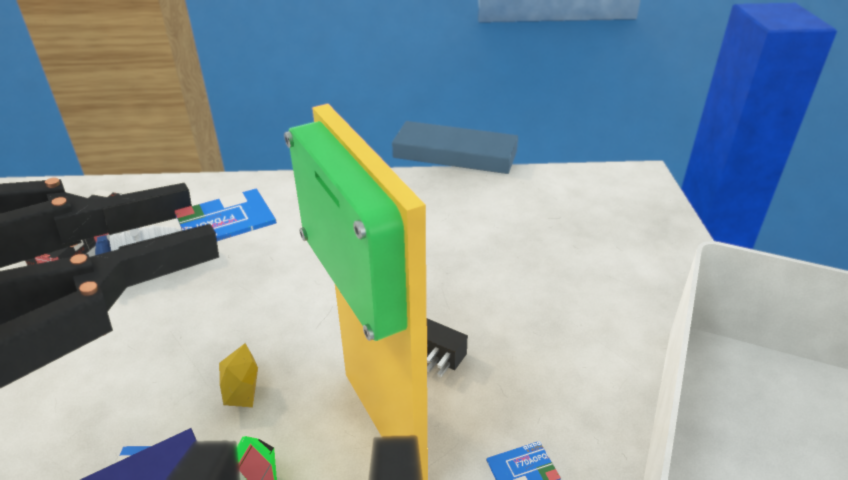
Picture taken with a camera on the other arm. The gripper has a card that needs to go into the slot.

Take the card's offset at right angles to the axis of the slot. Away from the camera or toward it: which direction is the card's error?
Away from the camera.

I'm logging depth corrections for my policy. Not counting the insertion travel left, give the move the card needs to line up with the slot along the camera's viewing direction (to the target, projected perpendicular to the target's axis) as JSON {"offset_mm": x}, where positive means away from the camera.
{"offset_mm": -3.9}

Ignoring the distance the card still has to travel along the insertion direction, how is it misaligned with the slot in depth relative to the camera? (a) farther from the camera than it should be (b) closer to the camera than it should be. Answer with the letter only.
a
